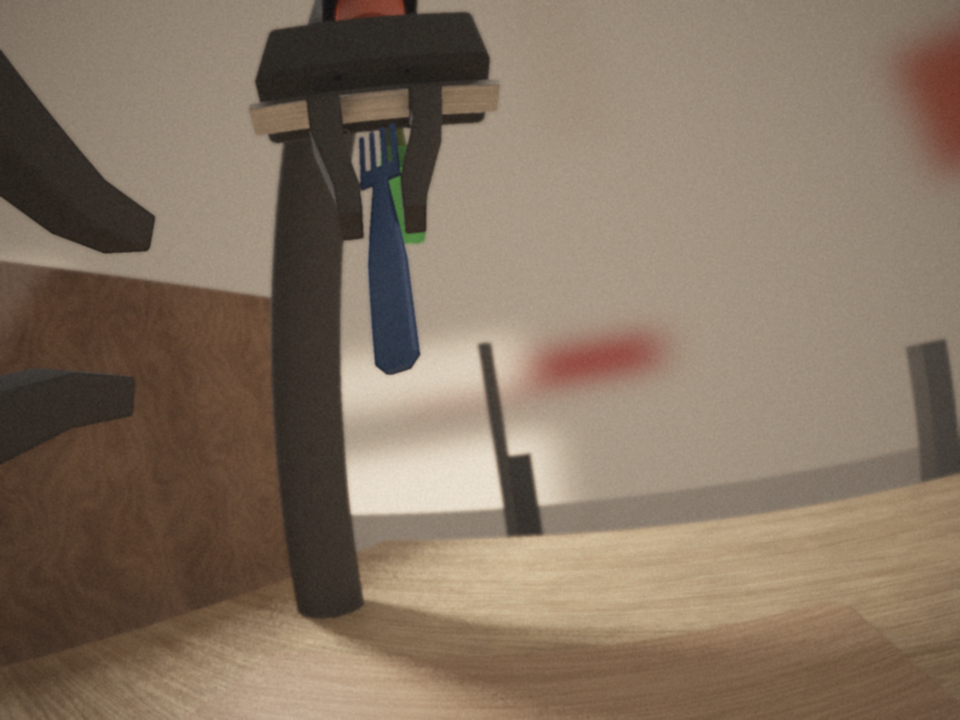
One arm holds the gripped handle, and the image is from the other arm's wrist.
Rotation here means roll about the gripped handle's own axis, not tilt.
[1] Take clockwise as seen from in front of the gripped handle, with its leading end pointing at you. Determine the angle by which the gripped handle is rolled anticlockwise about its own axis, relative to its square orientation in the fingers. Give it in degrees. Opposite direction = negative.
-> 21.5
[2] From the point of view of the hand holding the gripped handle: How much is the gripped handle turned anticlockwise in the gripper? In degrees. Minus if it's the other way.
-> -21.5
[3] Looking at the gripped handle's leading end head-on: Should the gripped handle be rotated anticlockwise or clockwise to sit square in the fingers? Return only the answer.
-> Clockwise
